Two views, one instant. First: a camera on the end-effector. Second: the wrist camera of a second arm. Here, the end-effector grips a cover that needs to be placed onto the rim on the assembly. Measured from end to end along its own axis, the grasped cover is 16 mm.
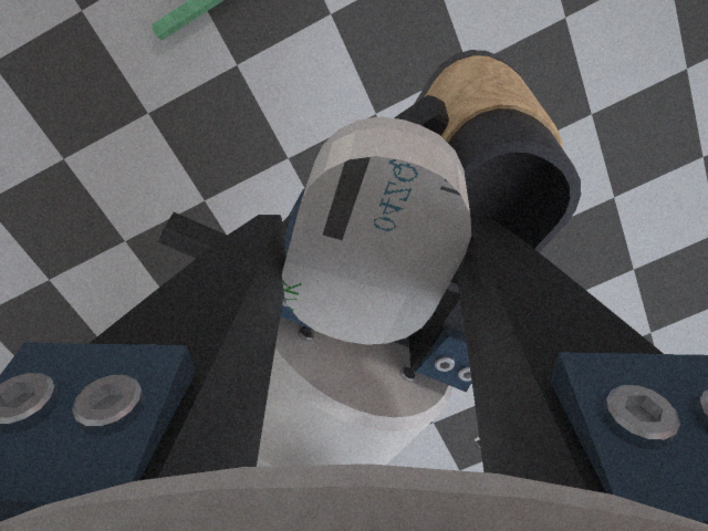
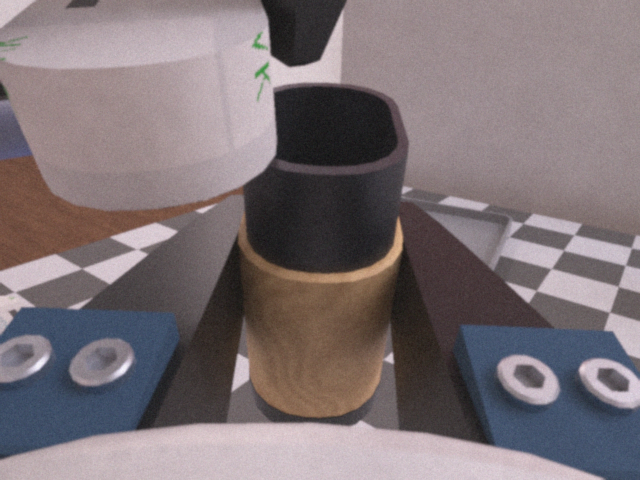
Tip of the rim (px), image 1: (493, 225)
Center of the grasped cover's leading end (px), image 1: (376, 215)
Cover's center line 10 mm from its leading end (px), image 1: (372, 243)
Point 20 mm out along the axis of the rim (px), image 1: (512, 284)
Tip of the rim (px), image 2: (325, 119)
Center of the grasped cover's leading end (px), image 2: (169, 127)
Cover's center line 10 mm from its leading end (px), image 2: (153, 59)
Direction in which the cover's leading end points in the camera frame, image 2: [0.01, 0.78, 0.63]
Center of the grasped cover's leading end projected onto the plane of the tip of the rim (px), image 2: (170, 136)
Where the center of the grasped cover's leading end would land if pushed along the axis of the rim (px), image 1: (376, 212)
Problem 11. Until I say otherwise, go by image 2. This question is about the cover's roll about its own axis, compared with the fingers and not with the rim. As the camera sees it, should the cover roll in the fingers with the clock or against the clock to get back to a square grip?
against the clock
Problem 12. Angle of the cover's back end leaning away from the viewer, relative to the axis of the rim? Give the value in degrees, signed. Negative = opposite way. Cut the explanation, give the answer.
-3
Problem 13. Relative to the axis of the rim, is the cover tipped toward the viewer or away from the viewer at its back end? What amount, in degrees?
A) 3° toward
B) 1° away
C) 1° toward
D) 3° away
A
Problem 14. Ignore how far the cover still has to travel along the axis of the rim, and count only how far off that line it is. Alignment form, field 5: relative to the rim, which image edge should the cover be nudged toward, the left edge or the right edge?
Right edge
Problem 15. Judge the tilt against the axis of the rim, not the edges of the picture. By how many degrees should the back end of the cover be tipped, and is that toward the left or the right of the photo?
3°, toward the right.
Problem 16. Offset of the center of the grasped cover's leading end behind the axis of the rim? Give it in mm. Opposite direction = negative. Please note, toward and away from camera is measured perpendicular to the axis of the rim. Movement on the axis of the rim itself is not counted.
-5.6
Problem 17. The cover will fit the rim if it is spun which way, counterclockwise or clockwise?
clockwise
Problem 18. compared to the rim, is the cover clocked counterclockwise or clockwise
counterclockwise
